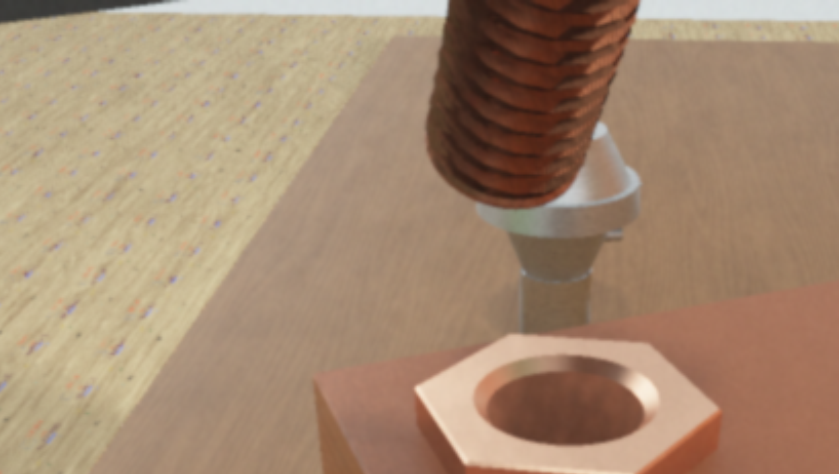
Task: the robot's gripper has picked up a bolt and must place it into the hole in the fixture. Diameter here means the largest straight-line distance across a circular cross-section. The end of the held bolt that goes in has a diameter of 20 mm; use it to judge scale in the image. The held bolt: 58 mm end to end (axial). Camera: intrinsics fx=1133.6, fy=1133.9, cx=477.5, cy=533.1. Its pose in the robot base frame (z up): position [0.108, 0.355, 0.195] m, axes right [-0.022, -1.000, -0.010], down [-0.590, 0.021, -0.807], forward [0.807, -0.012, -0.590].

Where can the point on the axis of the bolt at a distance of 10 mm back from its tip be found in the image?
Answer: (520, 86)
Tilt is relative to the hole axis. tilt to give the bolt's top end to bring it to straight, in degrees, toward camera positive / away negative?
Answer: -28.5°
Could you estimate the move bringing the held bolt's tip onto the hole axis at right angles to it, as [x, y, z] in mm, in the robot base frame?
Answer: [-6.9, -8.1, 0.0]
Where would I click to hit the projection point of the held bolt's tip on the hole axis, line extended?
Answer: (574, 167)
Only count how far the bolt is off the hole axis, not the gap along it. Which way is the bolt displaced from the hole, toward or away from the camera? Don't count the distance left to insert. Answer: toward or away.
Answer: away
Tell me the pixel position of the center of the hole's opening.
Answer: (565, 397)
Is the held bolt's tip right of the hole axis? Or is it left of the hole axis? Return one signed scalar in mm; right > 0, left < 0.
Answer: -8.6
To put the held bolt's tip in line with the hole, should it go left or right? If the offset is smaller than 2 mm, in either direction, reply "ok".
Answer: Right
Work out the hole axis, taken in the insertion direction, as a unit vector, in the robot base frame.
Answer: [0.00, 0.00, -1.00]
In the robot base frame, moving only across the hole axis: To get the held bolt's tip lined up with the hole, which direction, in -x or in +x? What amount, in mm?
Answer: 6.9 mm -x
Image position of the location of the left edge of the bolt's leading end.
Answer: (428, 137)
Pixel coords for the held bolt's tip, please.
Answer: (502, 149)
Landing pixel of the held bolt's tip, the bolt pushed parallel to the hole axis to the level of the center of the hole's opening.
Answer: (502, 373)
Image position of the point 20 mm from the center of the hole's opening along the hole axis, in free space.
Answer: (571, 252)
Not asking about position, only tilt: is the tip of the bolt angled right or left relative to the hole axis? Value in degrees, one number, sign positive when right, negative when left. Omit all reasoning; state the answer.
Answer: -12.0
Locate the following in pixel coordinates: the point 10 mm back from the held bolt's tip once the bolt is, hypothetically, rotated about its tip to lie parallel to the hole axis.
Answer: (503, 62)
